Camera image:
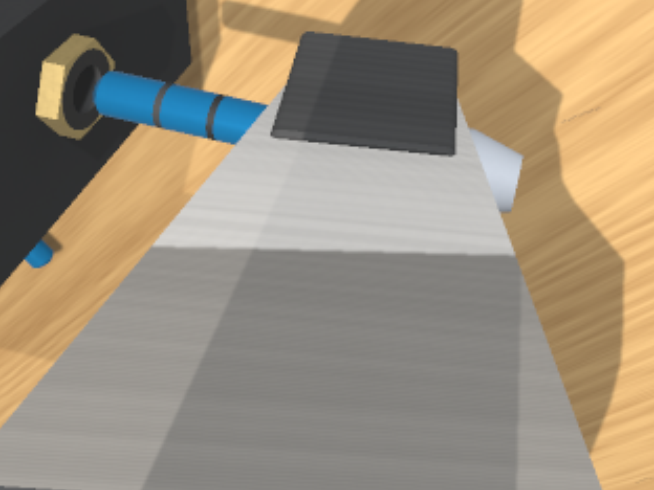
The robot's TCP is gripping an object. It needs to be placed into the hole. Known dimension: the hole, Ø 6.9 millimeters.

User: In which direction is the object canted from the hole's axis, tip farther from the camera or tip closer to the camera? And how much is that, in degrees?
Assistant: 0 degrees
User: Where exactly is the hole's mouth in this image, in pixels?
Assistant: (87, 89)
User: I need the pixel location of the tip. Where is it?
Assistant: (102, 91)
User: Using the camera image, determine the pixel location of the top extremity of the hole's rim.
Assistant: (93, 65)
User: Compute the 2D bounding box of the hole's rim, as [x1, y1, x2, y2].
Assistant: [72, 65, 101, 113]
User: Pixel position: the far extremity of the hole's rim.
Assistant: (99, 92)
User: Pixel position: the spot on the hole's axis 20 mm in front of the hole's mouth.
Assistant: (225, 120)
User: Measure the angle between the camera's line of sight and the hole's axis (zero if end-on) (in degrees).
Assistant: 61
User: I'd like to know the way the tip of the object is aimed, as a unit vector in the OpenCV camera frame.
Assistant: [-0.98, -0.21, 0.06]
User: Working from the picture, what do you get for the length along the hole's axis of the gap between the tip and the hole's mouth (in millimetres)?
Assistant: 2.0
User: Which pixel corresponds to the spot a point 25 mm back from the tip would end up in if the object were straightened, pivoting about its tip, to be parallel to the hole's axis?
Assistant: (275, 130)
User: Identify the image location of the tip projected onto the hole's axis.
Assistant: (101, 92)
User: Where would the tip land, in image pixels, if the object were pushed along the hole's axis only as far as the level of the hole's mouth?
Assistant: (88, 88)
